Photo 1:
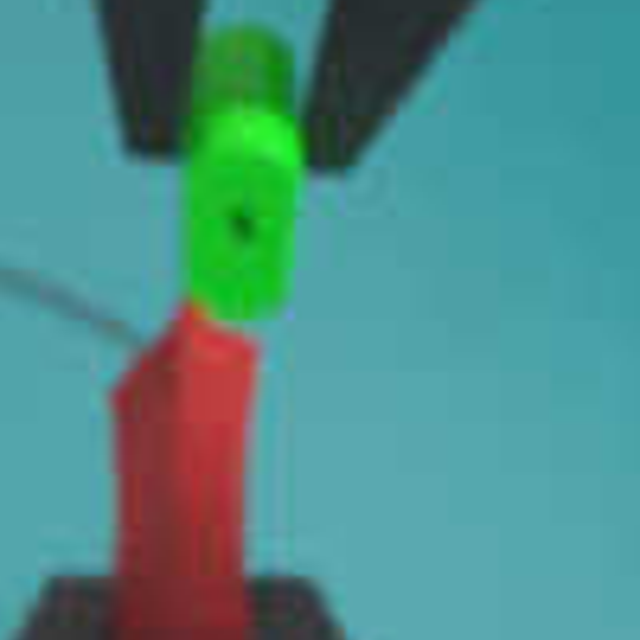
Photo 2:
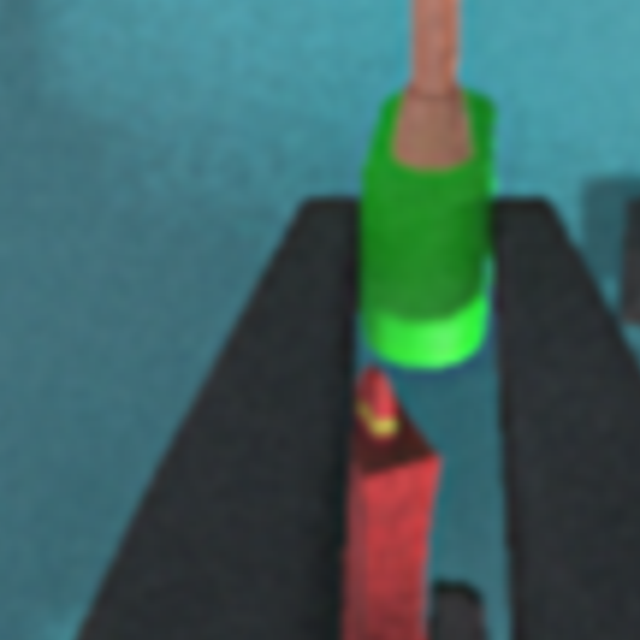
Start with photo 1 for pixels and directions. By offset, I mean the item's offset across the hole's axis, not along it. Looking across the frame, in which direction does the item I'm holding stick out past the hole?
To the left.
